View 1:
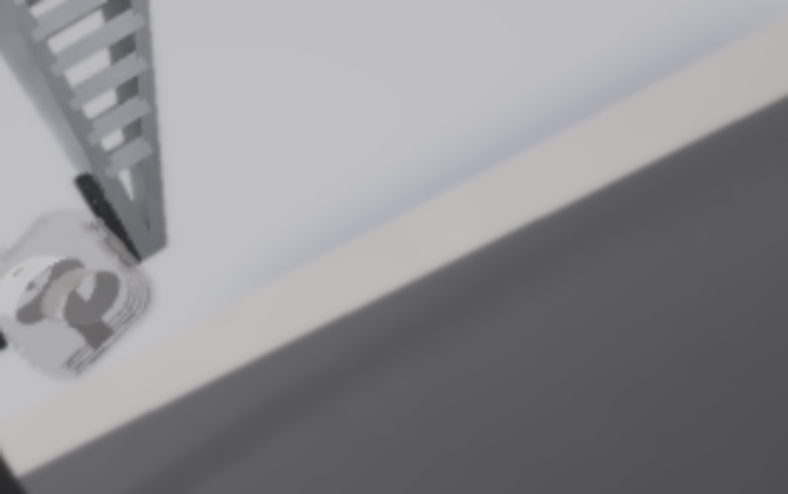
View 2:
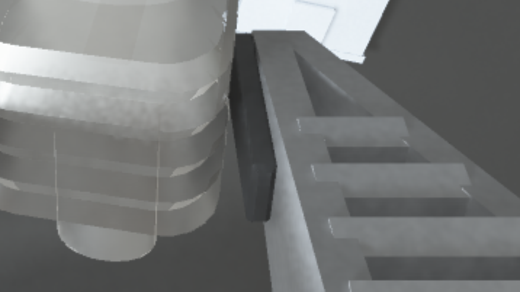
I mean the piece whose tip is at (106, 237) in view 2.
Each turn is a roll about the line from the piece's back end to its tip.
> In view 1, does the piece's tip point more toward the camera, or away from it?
toward
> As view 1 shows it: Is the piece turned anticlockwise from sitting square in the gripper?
yes
